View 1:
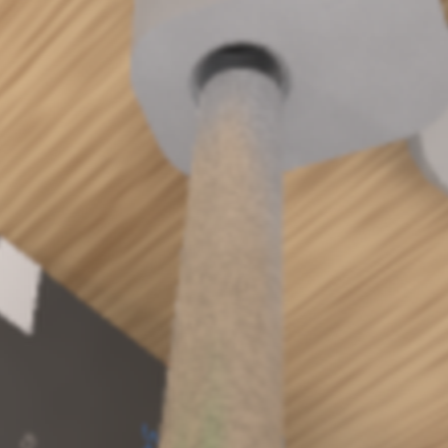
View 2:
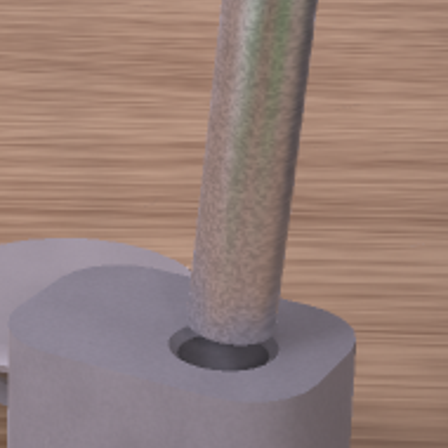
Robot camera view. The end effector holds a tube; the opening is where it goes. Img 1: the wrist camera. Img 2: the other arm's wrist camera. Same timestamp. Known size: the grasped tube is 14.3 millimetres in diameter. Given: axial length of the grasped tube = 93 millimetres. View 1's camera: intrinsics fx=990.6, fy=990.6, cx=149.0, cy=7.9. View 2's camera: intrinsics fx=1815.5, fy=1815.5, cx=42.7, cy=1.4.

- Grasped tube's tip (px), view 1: [241, 103]
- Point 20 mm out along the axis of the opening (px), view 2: [227, 229]
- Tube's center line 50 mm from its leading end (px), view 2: [266, 28]
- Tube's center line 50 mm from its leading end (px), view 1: [227, 341]
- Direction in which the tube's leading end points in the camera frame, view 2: [-0.07, 0.94, 0.33]
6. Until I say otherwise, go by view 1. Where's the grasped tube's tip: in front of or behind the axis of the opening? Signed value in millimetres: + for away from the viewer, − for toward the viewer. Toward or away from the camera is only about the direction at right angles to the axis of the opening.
1.5
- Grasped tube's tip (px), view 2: [231, 322]
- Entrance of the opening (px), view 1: [240, 83]
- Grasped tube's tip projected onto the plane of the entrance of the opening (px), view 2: [230, 343]
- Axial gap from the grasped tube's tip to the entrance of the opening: 3.6 mm
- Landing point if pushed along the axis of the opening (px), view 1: [240, 90]
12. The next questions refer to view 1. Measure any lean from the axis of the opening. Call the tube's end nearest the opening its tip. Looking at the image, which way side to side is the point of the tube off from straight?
Right
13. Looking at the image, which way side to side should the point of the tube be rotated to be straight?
Left
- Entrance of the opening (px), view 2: [223, 345]
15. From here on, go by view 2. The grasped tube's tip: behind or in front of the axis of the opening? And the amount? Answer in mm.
Behind, 1.1 mm
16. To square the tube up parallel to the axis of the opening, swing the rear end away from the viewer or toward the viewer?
Away
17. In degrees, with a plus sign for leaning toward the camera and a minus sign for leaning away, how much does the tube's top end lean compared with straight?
+3.5°
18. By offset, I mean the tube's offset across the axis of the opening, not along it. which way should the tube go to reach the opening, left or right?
left
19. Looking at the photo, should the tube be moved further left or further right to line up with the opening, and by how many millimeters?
Further left, 1.0 mm
